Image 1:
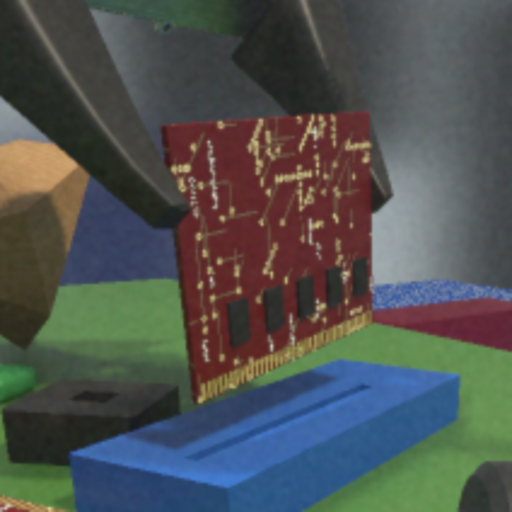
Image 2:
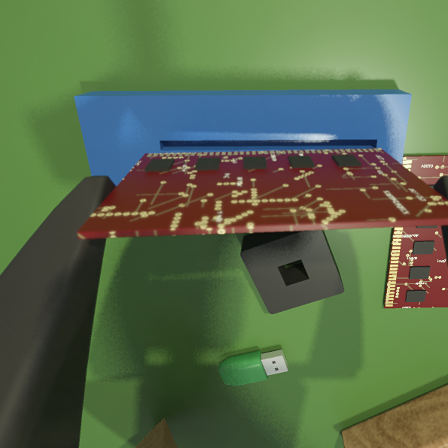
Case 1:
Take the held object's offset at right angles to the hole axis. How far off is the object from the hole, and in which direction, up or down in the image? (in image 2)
1 mm up
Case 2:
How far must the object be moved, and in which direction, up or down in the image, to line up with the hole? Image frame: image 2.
1 mm down
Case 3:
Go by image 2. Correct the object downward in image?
Yes
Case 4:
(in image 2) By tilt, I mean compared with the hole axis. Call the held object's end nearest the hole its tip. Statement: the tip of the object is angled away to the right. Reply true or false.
false
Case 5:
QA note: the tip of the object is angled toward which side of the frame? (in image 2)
Left
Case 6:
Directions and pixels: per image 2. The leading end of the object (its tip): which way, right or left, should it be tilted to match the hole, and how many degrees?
Right, 5°
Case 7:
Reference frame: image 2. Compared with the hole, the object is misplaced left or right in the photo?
Left
